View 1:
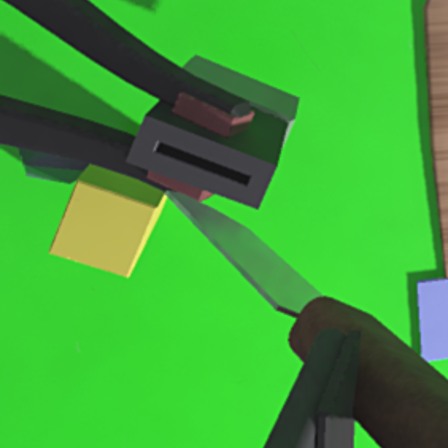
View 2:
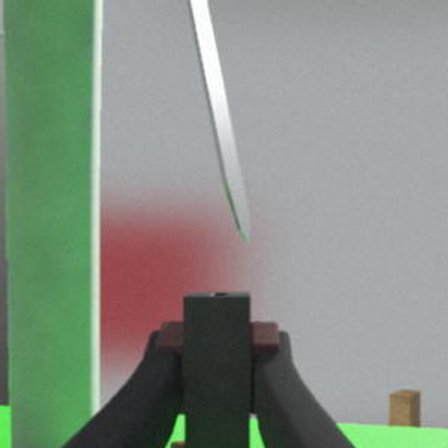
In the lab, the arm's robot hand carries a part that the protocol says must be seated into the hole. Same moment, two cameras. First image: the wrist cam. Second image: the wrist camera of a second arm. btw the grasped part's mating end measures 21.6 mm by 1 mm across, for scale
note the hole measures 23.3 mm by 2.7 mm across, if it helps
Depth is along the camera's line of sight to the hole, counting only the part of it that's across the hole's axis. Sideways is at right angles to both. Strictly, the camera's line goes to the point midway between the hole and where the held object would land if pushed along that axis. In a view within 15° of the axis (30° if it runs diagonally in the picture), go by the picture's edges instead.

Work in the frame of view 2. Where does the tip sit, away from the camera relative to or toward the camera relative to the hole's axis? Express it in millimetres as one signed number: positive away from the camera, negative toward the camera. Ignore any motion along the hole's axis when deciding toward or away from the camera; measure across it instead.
2
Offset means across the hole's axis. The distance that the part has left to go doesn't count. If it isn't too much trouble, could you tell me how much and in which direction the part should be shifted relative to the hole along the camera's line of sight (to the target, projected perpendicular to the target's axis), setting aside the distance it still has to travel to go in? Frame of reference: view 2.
2 mm toward the camera
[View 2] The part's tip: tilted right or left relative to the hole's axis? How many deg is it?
Right, 10.2°
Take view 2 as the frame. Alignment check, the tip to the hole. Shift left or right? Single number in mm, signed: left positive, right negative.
5
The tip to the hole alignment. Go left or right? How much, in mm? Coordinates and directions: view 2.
Left, 5 mm
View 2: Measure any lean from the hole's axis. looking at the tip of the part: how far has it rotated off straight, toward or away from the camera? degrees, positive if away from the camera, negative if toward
-23.0°
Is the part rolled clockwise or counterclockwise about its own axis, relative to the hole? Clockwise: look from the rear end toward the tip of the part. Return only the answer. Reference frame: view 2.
Clockwise
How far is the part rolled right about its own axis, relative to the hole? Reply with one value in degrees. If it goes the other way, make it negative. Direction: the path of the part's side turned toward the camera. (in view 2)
-11.3
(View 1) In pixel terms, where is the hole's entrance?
(203, 164)
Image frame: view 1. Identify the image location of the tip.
(197, 201)
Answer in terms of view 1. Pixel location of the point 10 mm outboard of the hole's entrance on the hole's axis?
(196, 176)
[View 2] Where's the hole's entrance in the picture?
(219, 293)
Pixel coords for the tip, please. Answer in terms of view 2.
(244, 237)
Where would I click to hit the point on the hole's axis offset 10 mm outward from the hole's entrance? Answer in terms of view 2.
(219, 246)
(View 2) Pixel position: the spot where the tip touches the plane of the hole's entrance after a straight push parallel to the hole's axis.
(244, 293)
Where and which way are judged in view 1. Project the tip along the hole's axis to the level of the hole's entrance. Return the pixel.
(205, 185)
